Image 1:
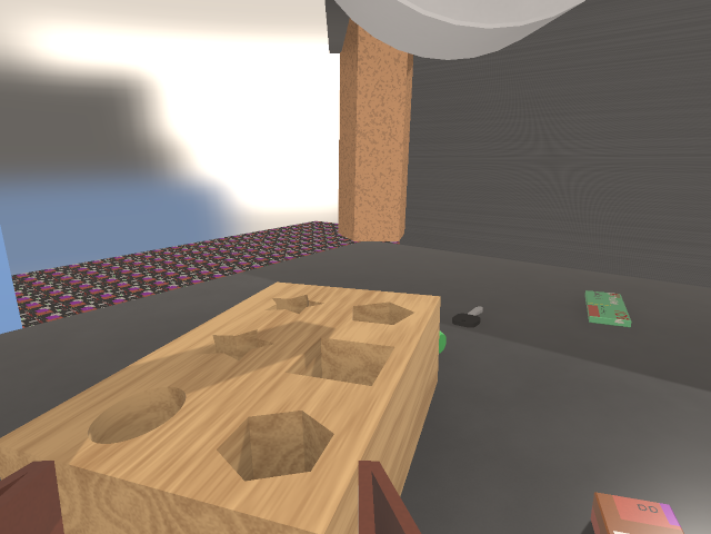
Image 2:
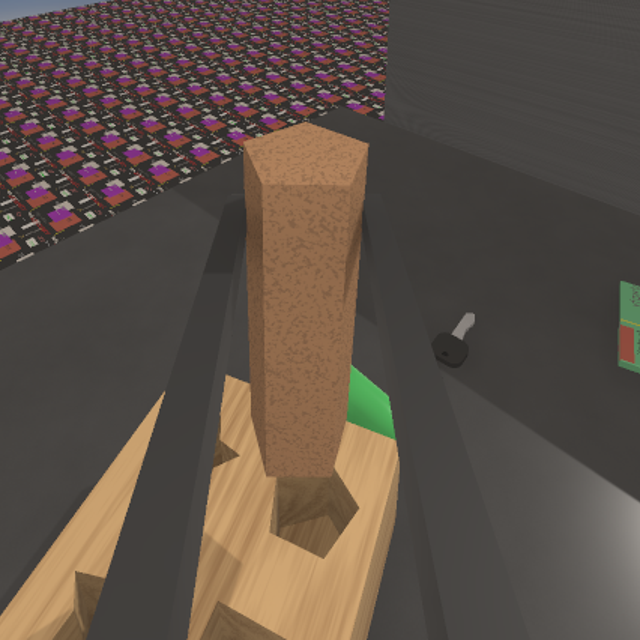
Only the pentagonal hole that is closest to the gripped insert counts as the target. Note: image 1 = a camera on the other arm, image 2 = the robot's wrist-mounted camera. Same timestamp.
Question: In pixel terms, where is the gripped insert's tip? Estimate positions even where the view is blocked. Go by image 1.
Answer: (372, 235)
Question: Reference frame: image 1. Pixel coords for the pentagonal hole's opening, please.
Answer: (380, 312)
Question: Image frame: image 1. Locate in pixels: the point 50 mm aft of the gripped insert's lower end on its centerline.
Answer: (375, 137)
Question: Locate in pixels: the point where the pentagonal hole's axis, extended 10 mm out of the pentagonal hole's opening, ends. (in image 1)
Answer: (380, 295)
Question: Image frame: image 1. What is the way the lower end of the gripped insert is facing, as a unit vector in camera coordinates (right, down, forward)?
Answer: [-0.02, 0.96, 0.26]
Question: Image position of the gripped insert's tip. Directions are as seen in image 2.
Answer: (299, 432)
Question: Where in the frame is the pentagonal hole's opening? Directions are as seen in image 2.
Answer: (311, 503)
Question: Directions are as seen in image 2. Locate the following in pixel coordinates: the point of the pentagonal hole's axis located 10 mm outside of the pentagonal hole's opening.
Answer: (311, 488)
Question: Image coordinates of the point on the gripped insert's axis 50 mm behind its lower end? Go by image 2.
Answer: (301, 333)
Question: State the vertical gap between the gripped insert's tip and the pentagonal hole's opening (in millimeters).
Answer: 43.9 mm
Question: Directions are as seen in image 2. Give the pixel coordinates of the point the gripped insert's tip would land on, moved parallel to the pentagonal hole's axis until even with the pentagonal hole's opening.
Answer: (301, 505)
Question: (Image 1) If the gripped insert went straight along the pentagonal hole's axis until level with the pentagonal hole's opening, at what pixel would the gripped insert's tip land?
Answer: (373, 313)
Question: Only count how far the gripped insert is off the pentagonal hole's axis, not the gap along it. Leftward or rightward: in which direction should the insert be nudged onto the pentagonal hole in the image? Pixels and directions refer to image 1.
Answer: Rightward
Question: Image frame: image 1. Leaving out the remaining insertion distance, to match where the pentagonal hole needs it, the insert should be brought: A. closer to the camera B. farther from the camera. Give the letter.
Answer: B
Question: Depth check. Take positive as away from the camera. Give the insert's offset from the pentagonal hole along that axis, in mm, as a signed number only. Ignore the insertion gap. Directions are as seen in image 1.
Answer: -1.2
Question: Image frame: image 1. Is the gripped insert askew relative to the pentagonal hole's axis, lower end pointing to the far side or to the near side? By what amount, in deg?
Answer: far side, 1 degree
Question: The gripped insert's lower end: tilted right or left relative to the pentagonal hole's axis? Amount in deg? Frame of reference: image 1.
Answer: left, 2 degrees
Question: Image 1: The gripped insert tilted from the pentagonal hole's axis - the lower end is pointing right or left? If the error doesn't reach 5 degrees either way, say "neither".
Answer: neither
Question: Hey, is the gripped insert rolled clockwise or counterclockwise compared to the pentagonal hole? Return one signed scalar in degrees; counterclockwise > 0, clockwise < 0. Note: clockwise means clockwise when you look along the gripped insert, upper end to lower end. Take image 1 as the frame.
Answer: 23
